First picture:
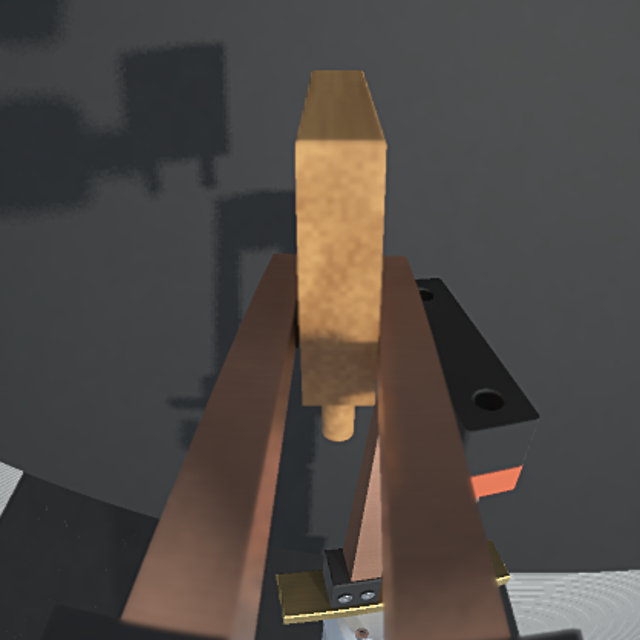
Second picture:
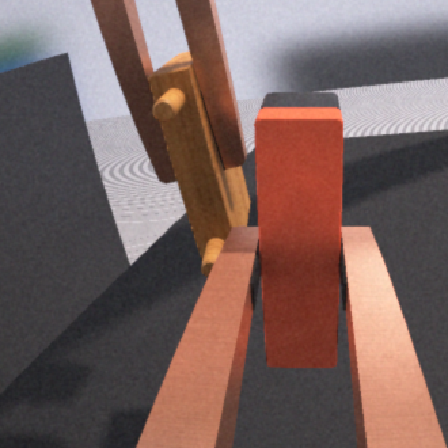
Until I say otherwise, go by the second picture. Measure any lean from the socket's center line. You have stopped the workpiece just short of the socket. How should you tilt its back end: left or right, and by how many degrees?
Right, 3°
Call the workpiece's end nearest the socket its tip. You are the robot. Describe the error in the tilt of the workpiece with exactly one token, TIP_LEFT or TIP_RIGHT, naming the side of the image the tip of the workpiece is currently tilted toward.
TIP_RIGHT
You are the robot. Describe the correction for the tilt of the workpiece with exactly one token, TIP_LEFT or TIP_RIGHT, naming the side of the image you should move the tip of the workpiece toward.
TIP_LEFT
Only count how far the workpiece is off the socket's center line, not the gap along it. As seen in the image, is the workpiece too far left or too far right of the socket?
Too far left
